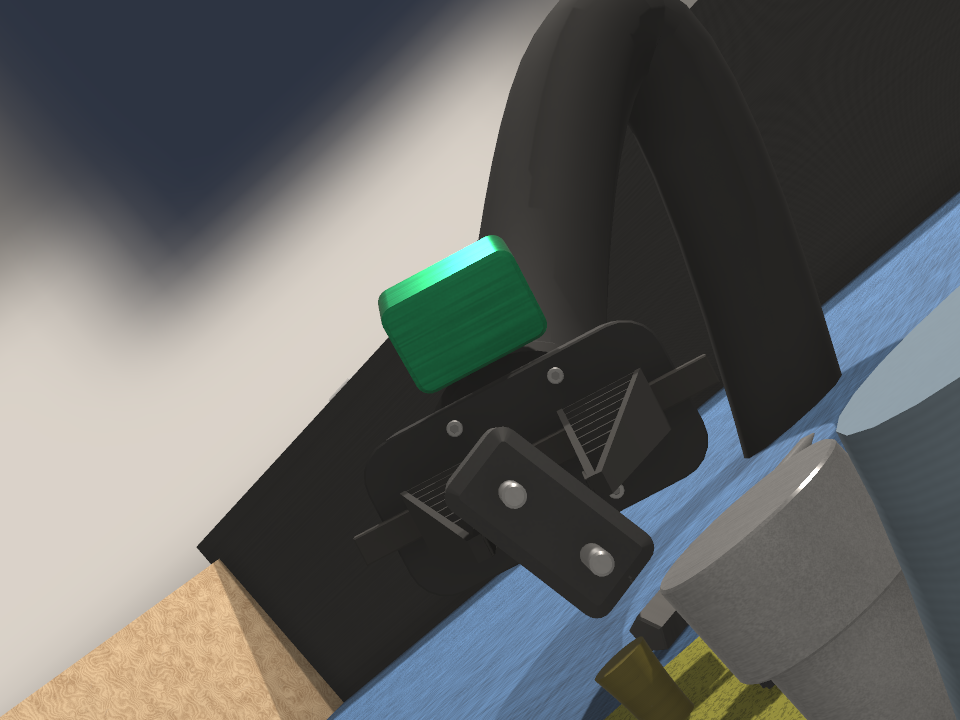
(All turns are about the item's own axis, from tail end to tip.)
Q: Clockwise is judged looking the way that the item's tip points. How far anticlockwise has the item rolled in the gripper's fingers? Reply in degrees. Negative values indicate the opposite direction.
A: -25
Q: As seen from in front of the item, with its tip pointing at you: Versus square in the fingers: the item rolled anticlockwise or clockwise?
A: Anticlockwise
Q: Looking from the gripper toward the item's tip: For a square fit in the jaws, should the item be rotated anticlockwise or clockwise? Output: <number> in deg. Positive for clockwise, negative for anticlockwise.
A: -25
